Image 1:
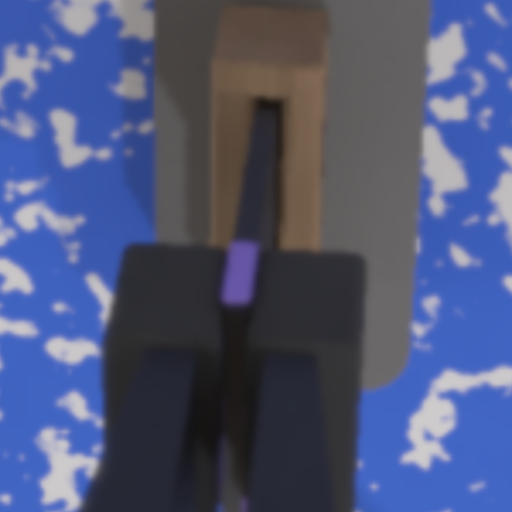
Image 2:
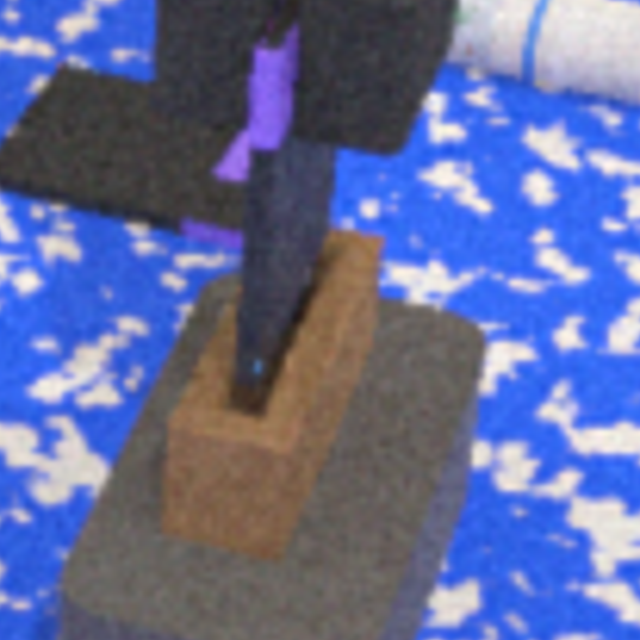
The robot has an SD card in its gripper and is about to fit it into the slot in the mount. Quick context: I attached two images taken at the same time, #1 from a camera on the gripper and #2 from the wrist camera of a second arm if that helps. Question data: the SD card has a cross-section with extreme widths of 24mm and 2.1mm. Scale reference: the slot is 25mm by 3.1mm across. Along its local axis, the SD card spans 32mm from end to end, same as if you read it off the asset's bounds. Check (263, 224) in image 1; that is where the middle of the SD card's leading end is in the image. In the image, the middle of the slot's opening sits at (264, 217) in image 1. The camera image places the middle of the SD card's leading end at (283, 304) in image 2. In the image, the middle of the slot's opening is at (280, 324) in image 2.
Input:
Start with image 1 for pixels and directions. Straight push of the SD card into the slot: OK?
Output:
Yes. It's lined up and straight, so push it straight in.
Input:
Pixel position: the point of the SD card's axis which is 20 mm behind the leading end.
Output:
(245, 343)
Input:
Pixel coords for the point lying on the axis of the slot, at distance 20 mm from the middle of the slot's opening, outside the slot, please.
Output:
(248, 334)
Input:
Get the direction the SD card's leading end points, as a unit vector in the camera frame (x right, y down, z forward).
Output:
[0.01, -0.49, 0.87]
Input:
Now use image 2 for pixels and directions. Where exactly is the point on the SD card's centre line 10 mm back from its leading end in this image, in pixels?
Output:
(290, 207)
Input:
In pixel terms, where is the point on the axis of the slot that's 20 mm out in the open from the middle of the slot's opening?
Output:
(297, 126)
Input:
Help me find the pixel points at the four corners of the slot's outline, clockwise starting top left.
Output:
(300, 240), (335, 247), (259, 414), (222, 406)
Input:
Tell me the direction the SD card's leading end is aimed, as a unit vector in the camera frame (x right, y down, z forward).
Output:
[0.06, 0.81, 0.58]
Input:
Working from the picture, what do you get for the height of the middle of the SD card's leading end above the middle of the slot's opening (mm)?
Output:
2
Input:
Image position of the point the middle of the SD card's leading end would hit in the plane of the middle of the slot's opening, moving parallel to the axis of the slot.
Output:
(281, 322)
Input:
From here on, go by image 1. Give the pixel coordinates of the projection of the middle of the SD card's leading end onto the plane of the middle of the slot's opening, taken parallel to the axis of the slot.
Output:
(264, 214)
